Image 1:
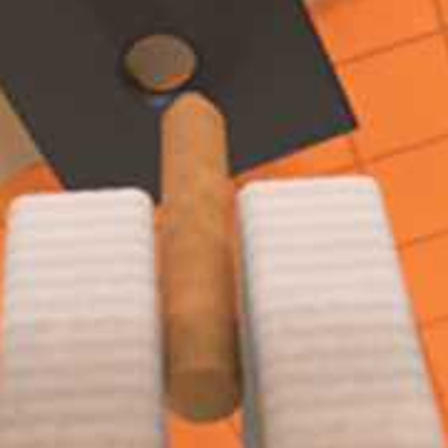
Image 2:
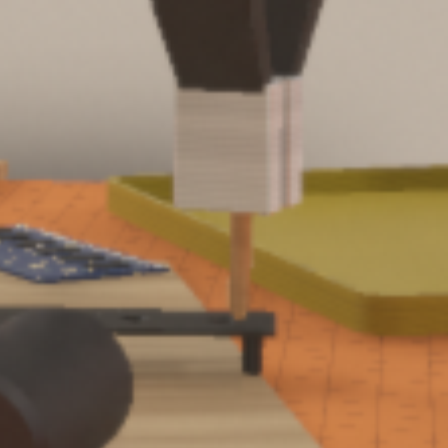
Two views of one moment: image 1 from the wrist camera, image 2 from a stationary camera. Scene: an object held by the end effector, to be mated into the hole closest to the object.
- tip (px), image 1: [191, 104]
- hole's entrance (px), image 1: [160, 69]
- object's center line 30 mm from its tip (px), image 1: [202, 368]
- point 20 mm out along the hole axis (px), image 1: [169, 222]
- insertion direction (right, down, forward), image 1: [-0.03, -0.62, 0.78]
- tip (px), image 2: [238, 318]
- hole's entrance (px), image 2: [221, 319]
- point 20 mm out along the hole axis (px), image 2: [222, 236]
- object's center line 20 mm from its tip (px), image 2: [241, 235]
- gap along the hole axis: 0.0002 m
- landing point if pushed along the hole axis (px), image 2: [238, 319]
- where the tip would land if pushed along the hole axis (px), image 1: [191, 103]
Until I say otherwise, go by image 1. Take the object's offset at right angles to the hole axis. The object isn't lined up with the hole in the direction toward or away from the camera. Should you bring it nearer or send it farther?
Nearer
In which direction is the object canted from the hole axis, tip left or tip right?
right
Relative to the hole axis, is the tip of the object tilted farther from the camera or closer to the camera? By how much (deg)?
closer, 1°
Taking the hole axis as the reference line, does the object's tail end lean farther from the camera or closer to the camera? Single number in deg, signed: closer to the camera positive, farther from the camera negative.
-1
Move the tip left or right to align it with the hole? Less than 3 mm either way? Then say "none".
none
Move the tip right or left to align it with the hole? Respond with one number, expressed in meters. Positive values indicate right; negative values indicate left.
-0.0023
